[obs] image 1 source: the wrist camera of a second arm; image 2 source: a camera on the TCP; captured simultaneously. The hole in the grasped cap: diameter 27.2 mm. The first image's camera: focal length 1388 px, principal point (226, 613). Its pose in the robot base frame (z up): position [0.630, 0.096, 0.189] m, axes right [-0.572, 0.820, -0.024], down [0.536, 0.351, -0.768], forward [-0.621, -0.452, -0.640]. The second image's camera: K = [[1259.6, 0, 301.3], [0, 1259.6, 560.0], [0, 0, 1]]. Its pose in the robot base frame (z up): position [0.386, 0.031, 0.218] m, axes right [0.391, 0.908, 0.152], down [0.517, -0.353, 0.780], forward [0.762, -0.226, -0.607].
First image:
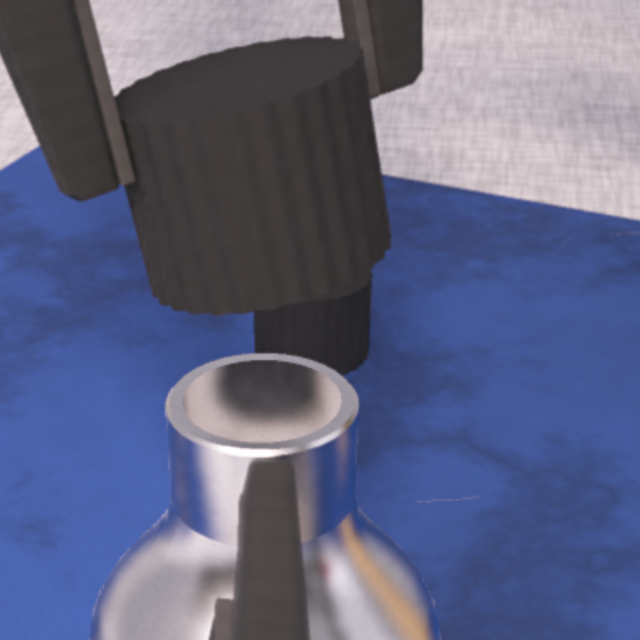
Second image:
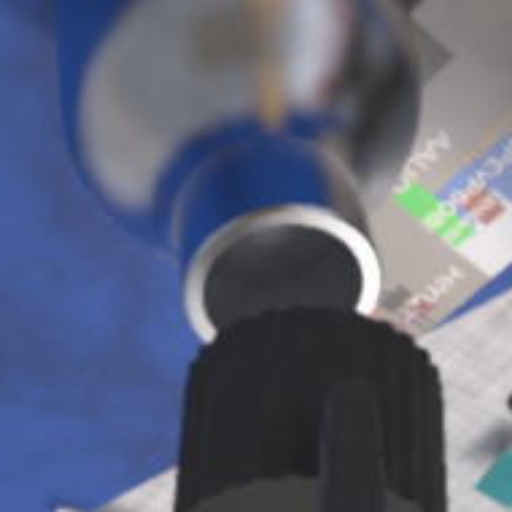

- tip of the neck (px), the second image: (283, 292)
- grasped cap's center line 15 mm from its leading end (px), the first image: (246, 145)
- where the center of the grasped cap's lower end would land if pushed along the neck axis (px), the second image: (289, 285)
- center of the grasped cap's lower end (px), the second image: (313, 394)
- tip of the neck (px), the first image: (261, 399)
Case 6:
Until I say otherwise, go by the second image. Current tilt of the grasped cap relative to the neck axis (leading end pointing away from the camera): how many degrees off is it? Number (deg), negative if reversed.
-5
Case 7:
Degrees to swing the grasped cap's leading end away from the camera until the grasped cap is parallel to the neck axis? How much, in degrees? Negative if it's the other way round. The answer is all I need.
+5
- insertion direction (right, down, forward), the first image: [0.02, 0.77, 0.64]
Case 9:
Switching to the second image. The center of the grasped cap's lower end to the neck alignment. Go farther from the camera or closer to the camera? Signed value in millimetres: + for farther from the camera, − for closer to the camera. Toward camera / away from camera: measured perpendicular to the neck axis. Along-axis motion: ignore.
+0.8
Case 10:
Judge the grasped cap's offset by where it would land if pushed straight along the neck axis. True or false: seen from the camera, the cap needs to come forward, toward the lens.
False
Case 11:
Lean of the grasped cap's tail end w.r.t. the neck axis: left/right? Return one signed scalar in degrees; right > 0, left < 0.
-11
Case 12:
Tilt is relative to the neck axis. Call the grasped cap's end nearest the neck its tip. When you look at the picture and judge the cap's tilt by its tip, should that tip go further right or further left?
The tip should go further left.
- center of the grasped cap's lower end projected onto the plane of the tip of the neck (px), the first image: (270, 399)
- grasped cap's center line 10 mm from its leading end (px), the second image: (311, 461)
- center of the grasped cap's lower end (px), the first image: (270, 261)
